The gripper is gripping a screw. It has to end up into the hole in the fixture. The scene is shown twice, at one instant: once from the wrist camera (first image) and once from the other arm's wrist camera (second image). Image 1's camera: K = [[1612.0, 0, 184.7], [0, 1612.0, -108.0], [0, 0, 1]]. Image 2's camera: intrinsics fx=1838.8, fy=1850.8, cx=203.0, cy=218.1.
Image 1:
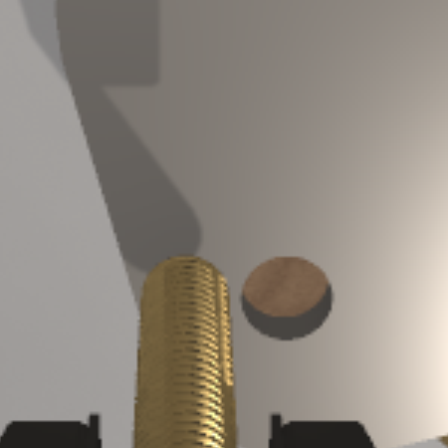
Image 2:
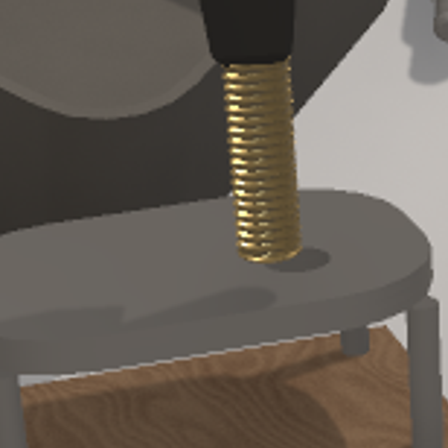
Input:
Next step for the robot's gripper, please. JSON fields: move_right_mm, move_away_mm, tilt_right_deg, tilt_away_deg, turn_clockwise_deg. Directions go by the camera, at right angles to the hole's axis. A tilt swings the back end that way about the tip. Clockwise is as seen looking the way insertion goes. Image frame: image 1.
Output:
{"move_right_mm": 11.4, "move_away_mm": 4.5, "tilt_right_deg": 0, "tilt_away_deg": 0, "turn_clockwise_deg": 0}
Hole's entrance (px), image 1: (286,298)
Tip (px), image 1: (185,294)
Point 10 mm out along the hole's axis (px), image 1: (292,342)
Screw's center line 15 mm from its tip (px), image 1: (185,364)
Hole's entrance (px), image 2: (296,259)
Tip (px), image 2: (269,251)
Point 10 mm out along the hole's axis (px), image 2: (292,198)
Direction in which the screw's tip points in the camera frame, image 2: [0.08, 0.94, 0.34]
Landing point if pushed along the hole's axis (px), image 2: (272,290)
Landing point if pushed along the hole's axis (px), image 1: (185,268)
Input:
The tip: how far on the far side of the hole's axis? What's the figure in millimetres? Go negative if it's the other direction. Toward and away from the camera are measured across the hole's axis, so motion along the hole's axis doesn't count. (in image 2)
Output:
-11.5
